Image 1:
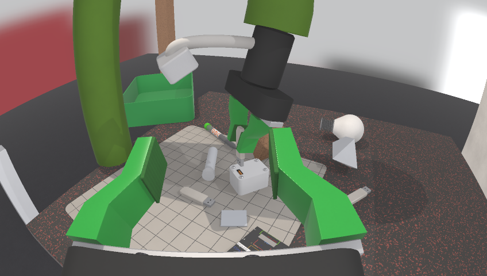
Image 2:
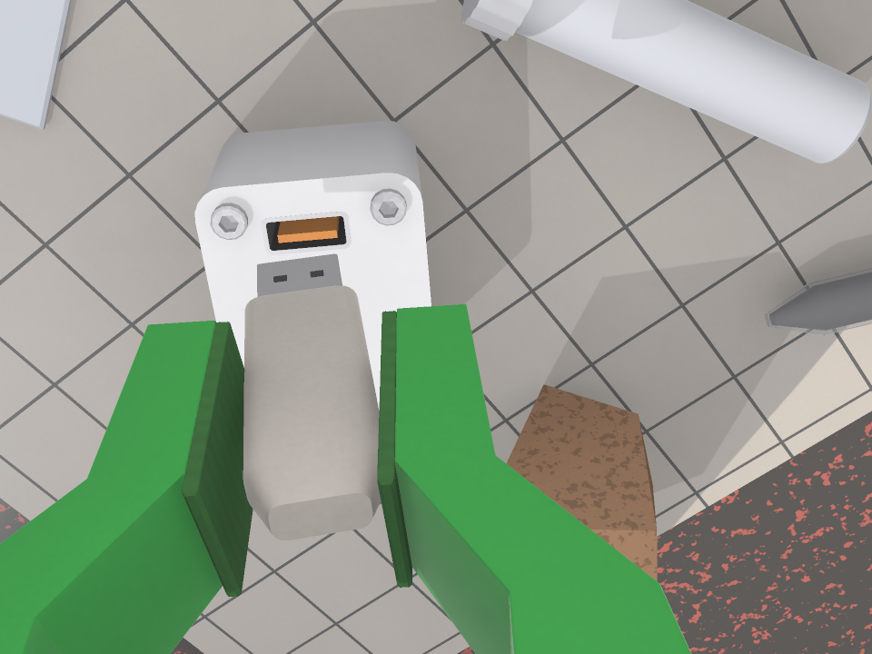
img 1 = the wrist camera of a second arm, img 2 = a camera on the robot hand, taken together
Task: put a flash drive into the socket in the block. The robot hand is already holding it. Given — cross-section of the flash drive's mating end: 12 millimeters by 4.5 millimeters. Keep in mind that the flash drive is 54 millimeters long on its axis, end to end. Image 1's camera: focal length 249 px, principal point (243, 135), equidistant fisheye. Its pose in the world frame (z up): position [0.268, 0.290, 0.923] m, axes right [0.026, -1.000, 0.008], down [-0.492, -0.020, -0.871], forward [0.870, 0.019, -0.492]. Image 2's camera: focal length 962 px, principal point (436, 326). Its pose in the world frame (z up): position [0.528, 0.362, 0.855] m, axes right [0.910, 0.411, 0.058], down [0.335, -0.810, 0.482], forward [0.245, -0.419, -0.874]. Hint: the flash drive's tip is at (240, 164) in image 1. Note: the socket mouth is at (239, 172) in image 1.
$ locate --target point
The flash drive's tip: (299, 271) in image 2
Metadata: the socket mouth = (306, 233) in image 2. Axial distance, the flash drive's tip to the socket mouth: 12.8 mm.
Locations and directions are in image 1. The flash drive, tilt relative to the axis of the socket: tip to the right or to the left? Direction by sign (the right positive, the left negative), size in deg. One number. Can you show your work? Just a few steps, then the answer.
Tip at (240, 164)
50 mm back along its center line: (240, 130)
If it were straight, that would be at (240, 132)
The difference has a component of 0.3 px to the right
At about 0.79 px/mm, that's 0.3 / 0.79 = 0.4 mm
Its back end leans asin(0.4 / 50) = 0° that way
Answer: 0

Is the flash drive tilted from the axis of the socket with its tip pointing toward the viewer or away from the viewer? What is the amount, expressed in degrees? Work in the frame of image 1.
Toward, 7°

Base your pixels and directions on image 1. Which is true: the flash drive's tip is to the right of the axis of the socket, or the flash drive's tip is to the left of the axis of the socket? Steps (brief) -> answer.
Tip at (240, 164), socket at (239, 172)
Gap along the axis ≈ 12.8 mm
Pushed straight in, it lands at (240, 172)
Its miss has a component of 0.5 px to the right
Scale that way ≈ 0.72 px/mm
Offset = 0.5 / 0.72 = 0.7 mm
Answer: Right
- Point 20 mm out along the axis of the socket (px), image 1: (239, 160)
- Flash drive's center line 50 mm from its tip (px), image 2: (319, 492)
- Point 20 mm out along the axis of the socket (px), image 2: (298, 288)
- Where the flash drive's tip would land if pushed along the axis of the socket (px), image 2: (304, 237)

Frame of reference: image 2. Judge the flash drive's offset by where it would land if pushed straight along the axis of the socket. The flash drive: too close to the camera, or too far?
Too far

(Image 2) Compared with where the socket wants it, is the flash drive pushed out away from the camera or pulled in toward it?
Pushed out
